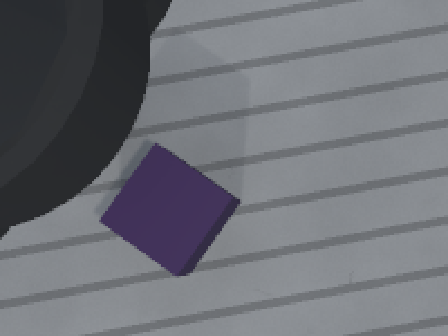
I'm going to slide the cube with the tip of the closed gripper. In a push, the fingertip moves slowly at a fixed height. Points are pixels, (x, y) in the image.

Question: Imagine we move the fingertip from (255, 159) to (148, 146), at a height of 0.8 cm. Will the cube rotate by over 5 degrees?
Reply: Yes
